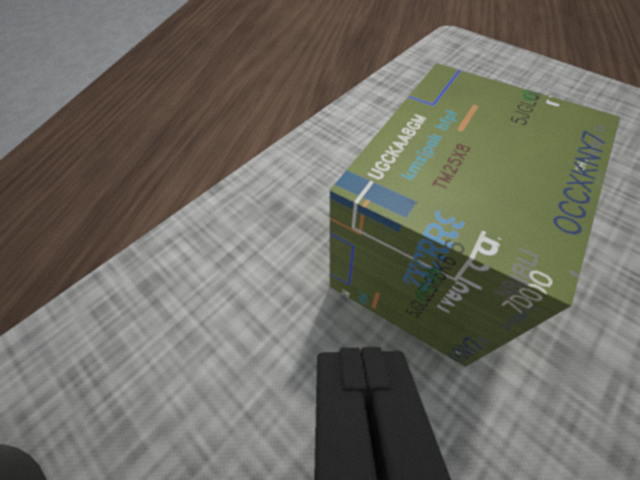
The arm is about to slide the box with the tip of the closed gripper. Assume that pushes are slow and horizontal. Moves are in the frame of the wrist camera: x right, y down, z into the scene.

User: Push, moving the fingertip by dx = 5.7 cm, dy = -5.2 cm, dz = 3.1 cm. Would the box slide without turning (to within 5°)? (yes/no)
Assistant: no

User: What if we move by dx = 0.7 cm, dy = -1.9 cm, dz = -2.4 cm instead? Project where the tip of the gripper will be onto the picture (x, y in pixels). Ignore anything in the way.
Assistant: [402, 343]

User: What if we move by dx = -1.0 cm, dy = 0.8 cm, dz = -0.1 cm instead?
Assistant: [328, 407]
